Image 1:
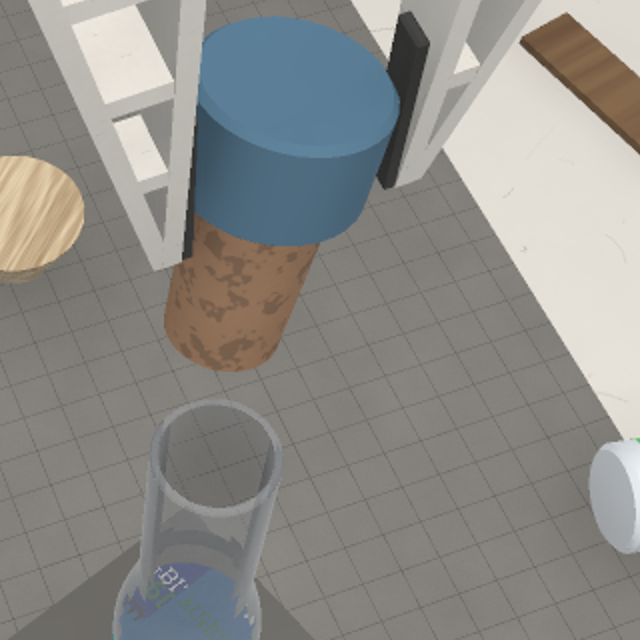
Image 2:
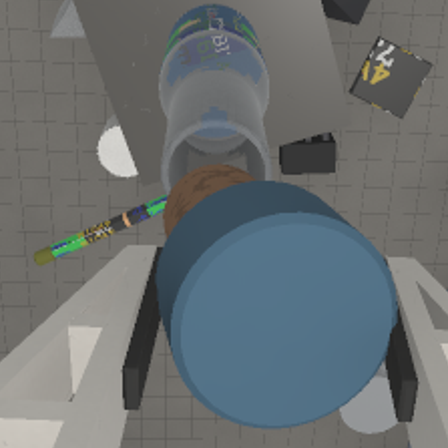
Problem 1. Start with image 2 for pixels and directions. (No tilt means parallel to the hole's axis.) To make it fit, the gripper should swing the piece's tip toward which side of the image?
Right

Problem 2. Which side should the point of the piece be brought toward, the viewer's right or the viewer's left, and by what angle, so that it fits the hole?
The viewer's right, 10°

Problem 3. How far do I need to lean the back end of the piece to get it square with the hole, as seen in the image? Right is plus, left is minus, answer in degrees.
-10°

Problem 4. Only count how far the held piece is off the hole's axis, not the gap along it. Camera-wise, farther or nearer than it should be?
Nearer

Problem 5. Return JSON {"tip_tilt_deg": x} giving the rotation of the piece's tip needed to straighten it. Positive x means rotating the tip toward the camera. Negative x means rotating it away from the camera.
{"tip_tilt_deg": 5}
